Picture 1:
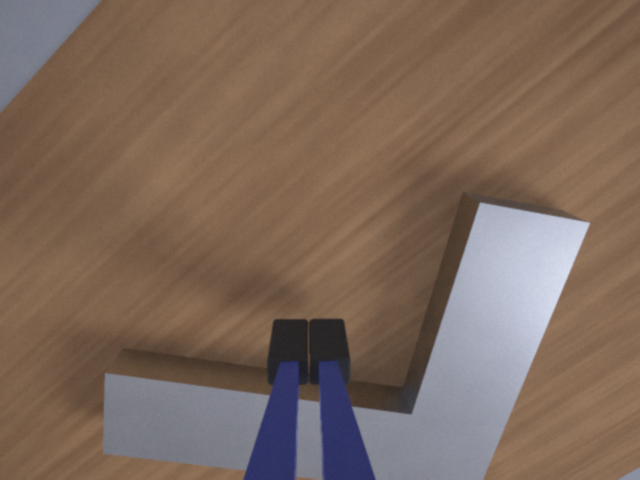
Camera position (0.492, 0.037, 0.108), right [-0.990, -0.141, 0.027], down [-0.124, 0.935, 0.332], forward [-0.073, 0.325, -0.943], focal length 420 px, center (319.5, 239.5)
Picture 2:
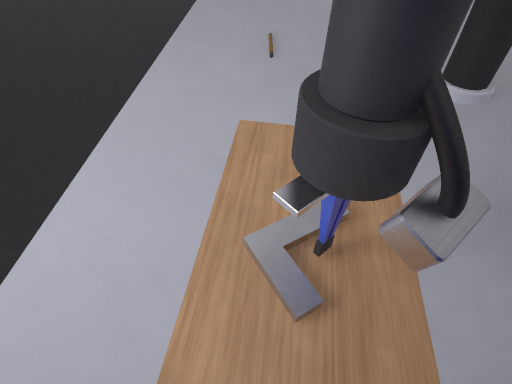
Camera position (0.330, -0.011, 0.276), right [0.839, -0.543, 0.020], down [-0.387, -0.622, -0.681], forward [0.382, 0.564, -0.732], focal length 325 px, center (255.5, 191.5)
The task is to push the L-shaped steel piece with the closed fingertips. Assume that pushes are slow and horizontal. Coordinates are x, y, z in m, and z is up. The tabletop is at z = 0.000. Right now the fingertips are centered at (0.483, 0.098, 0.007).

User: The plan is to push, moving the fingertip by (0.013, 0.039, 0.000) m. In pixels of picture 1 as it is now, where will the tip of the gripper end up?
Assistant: (249, 436)

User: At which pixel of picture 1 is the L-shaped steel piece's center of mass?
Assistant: (365, 388)

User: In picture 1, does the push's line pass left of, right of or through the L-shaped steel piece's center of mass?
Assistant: Left of it

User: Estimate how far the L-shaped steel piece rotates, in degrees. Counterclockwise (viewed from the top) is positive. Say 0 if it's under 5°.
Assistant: 19

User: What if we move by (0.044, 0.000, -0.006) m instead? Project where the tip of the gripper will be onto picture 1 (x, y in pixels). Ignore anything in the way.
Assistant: (151, 301)

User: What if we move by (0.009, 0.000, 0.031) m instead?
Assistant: (264, 405)
